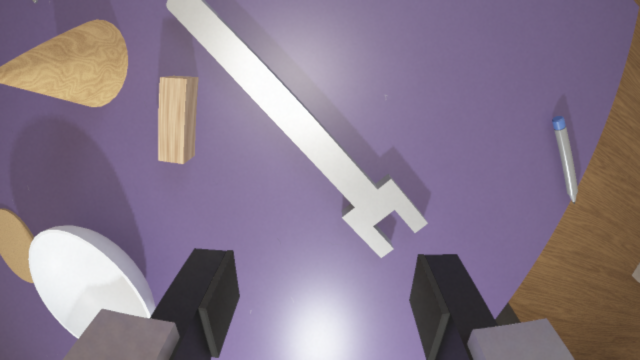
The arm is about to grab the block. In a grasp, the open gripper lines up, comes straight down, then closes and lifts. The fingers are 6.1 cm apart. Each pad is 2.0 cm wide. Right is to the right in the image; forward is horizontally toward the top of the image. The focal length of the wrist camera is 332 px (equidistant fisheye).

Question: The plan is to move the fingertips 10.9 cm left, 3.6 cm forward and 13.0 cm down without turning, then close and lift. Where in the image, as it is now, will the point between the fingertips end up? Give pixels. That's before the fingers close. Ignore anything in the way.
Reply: (176, 116)

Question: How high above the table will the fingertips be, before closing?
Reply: 0.8 cm

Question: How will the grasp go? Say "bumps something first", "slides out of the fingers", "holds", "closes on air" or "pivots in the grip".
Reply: holds
